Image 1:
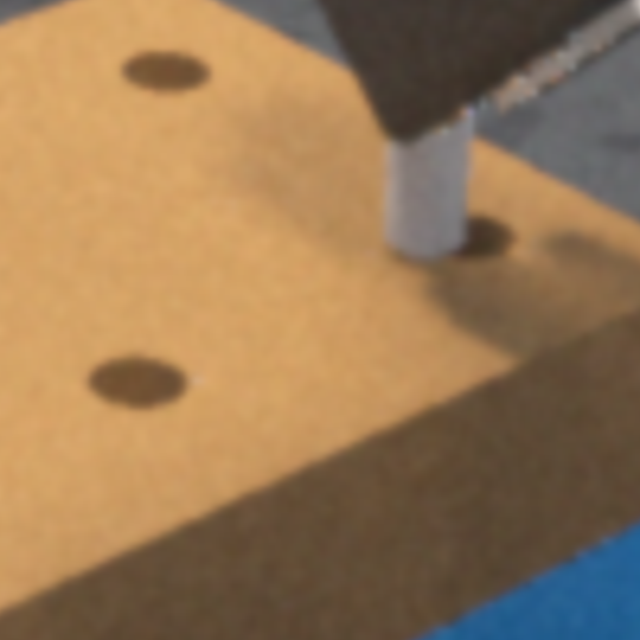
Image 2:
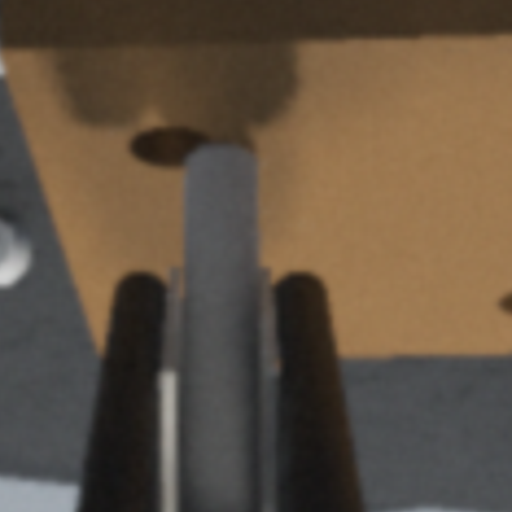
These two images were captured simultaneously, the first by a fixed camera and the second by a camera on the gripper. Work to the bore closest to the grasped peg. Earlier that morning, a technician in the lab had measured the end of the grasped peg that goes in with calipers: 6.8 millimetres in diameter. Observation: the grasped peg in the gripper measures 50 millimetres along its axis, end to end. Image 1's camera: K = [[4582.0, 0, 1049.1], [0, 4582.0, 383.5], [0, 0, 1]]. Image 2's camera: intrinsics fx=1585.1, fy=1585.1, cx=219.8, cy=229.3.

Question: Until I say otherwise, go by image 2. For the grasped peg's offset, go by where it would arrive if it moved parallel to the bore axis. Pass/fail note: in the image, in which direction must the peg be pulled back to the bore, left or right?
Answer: Left
